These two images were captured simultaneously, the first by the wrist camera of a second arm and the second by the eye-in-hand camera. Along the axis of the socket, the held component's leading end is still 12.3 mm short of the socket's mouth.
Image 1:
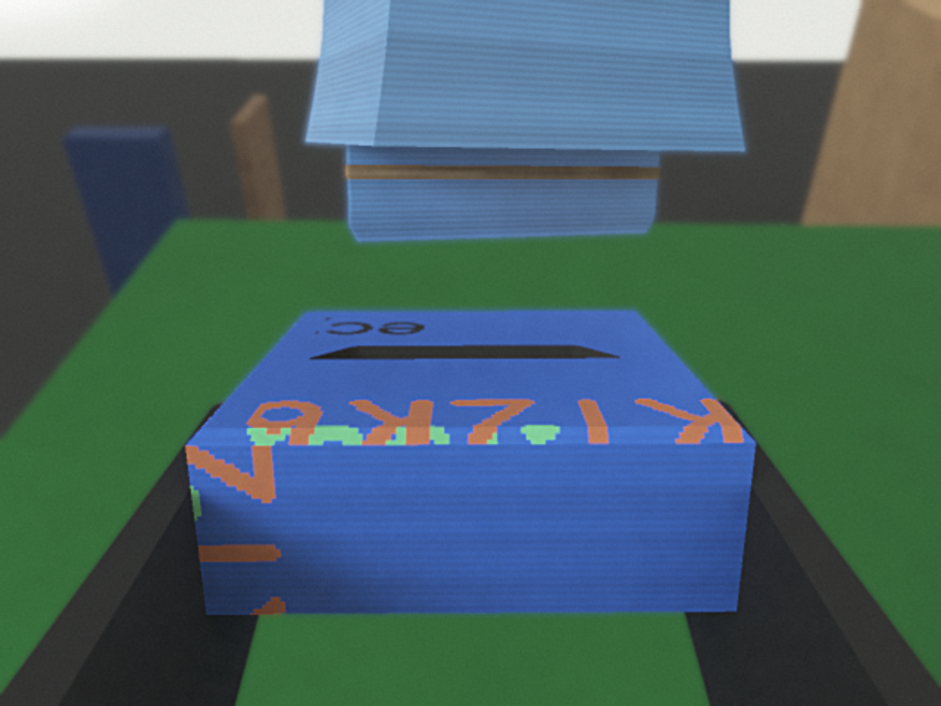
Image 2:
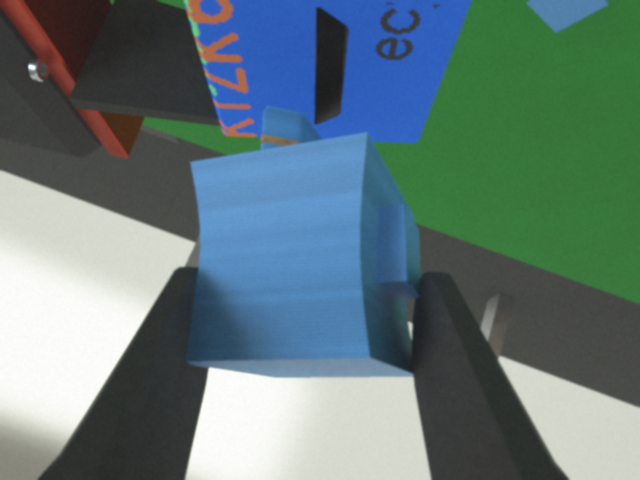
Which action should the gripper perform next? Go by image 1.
Twist the held component 21 degrees clockwise, as seen from its rear end. Move the held component 4 mm left and 2 mm farther from the camera. Then push it straight in.
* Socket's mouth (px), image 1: (465, 351)
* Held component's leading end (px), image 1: (503, 234)
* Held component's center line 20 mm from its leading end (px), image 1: (510, 6)
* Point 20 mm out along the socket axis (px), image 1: (464, 150)
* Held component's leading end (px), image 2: (315, 149)
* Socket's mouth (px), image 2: (329, 76)
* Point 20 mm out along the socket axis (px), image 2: (326, 180)
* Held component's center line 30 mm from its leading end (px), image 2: (312, 321)
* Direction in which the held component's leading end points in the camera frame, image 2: [0.02, -0.96, 0.30]
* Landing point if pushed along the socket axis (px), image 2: (318, 88)
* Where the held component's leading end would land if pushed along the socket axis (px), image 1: (502, 357)
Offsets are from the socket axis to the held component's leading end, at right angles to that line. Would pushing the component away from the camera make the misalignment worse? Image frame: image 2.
Yes
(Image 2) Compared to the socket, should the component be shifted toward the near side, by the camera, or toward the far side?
Toward the near side, 4 mm.
